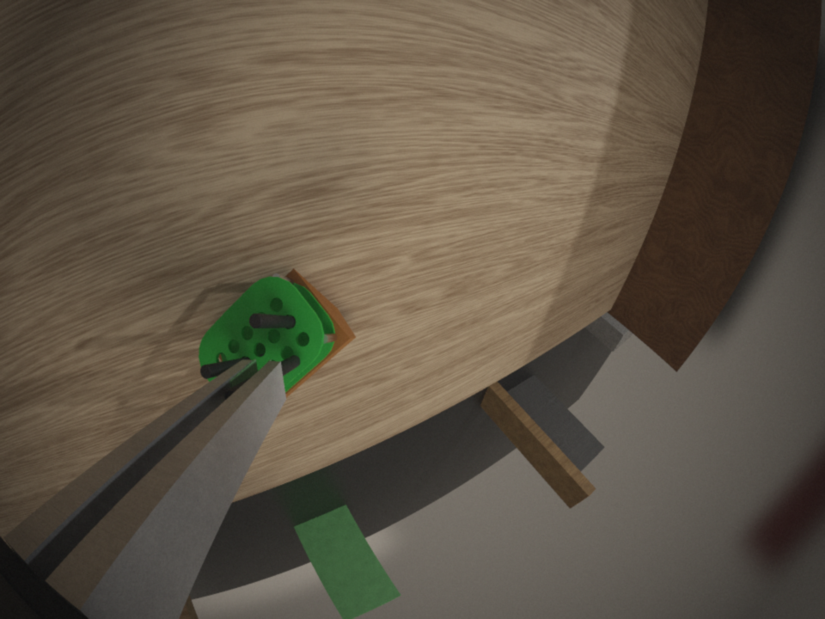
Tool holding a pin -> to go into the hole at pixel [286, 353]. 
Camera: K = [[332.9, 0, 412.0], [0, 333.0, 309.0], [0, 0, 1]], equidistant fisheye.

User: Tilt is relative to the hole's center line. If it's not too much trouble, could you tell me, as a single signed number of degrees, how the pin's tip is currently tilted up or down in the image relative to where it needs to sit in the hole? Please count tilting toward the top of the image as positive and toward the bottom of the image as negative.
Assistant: +5°
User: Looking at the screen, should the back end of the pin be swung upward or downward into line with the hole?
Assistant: upward
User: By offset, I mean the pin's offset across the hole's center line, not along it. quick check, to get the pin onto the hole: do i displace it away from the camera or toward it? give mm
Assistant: away from the camera, 4.5 mm
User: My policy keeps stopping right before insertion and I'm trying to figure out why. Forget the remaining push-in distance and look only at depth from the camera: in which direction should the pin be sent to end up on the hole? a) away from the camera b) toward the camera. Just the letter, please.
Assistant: a
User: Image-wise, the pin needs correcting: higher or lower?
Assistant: Higher
